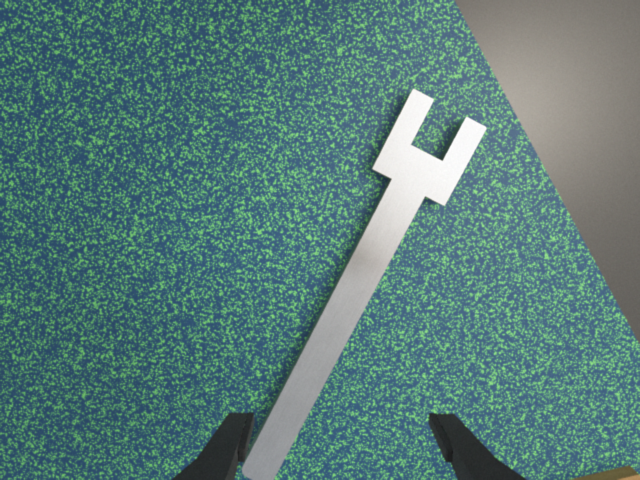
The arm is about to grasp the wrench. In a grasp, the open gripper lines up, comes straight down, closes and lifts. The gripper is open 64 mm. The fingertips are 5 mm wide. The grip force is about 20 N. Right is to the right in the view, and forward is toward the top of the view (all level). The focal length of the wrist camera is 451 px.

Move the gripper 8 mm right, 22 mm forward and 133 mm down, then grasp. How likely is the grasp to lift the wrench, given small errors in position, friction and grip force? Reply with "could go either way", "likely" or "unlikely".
could go either way
